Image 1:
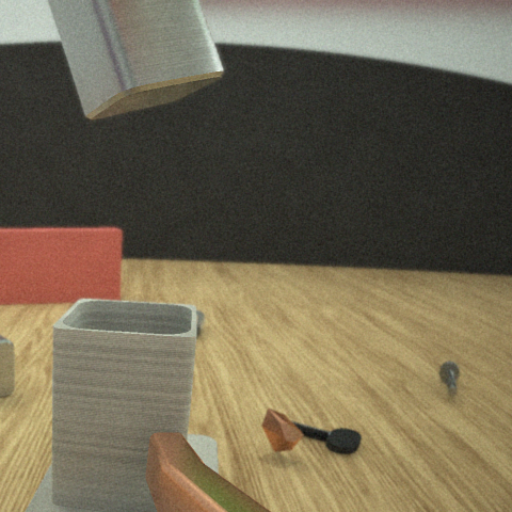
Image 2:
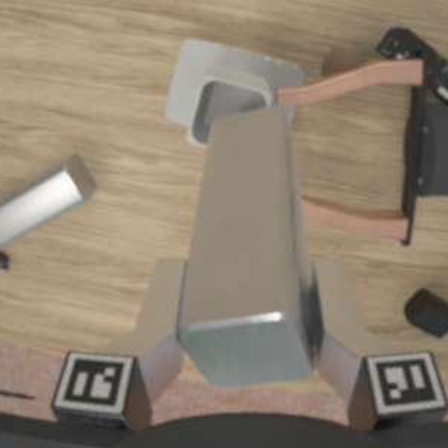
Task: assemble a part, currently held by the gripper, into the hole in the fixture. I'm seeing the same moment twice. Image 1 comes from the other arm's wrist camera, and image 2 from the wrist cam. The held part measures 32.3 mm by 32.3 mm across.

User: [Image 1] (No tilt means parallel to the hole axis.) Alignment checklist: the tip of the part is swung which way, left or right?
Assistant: right
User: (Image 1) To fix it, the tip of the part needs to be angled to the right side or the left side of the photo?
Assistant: It needs to be angled to the left side.
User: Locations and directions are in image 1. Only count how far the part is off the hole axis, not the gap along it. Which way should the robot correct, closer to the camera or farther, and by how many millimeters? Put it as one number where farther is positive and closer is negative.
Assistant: +11 mm
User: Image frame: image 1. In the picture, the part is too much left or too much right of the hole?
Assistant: Too much right
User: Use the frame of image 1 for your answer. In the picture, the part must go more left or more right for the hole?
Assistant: More left
